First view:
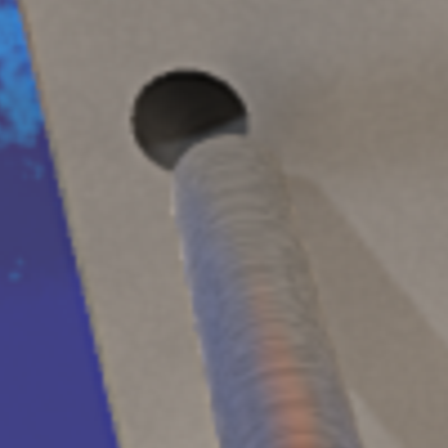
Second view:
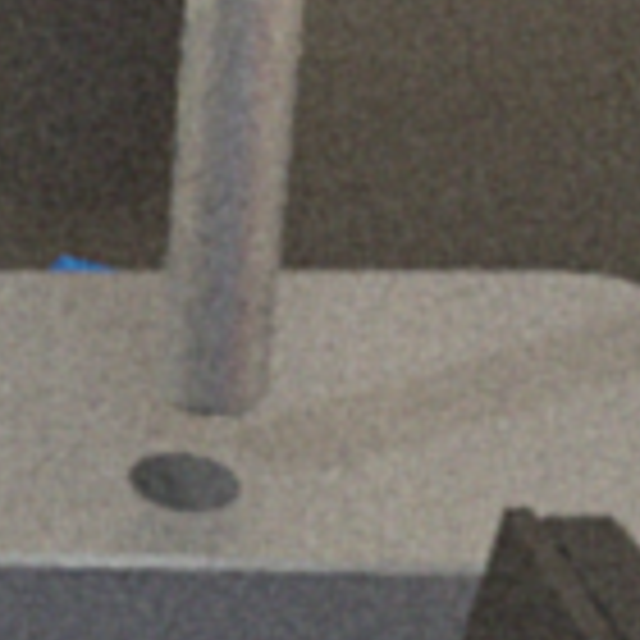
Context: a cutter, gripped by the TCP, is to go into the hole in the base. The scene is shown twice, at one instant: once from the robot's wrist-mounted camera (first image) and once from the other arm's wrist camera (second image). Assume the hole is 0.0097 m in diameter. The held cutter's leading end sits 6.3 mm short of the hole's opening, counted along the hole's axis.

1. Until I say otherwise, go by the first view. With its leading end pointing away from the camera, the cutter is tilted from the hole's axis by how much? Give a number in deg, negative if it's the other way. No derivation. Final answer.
3
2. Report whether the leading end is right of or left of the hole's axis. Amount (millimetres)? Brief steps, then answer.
Leading end at (227, 182), hole at (190, 123)
Gap along the axis ≈ 6.3 mm
Pushed straight in, it lands at (234, 146)
Its miss has a component of 47.4 px right
Scale that way ≈ 12.29 px/mm
Offset = 47.4 / 12.29 = 3.9 mm
=> 3.9 mm right
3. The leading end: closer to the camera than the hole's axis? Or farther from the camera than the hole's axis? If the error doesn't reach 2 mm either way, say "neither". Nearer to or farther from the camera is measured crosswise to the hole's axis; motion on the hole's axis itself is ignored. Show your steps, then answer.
The first view: leading end at (227, 182), hole at (190, 123)
The second view: leading end at (211, 402), hole at (183, 481)
Let g be the gap along the axis, d the offset away from the first view's camera, and s the offset to the right in the first view
s ≈ 3.9 mm
In the first view it looks 3.8 mm out along the axis: 0.46 g + 0.89 d - 0.02 s = 3.8
In the second view it looks 7.3 mm out along the axis: 0.84 g - 0.07 d + 0.54 s = 7.3
Solving: g = 6.3 mm, d = 1.1 mm
=> neither
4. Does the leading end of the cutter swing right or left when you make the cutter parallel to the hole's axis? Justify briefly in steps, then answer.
Leading end at (227, 182)
30 mm back along its center line: (275, 384)
If it were straight, that would be at (188, 389)
The difference has a component of 84.3 px right
At about 14.63 px/mm, that's 84.3 / 14.63 = 5.8 mm
Its rear end leans asin(5.8 / 30) = 11° that way, so its leading end points left
=> Right
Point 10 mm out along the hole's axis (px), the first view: (177, 181)
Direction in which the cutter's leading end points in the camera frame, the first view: [-0.18, -0.56, 0.81]
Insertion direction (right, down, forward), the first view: [0.02, -0.57, 0.82]
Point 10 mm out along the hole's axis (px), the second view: (194, 385)
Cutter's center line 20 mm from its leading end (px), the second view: (229, 185)
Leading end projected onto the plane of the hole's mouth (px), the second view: (204, 462)
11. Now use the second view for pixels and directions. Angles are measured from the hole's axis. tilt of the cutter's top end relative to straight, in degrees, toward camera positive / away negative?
-11°
